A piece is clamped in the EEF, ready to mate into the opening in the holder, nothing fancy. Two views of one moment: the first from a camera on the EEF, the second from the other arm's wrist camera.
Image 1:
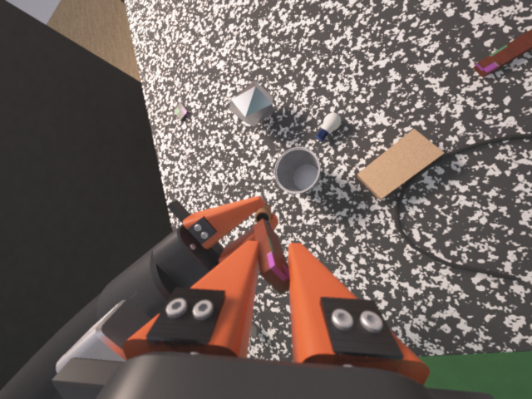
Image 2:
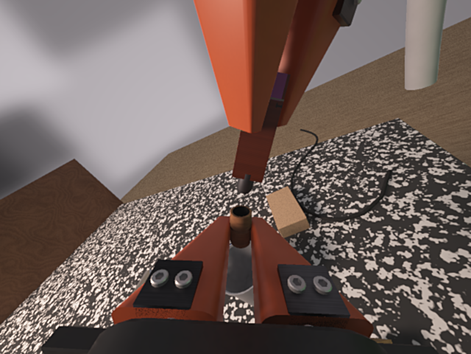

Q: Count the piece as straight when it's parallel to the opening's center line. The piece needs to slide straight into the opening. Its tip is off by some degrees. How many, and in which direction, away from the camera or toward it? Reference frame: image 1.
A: 3 degrees, toward the camera.

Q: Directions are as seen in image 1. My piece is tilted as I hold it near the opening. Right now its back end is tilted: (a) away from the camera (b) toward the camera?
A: a

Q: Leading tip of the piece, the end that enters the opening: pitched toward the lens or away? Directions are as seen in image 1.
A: Toward the lens

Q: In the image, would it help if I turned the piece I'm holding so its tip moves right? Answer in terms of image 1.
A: Yes

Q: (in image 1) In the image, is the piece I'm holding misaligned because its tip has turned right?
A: No

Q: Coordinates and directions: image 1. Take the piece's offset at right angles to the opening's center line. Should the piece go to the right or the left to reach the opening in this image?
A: The left

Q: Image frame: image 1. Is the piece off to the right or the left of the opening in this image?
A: The right
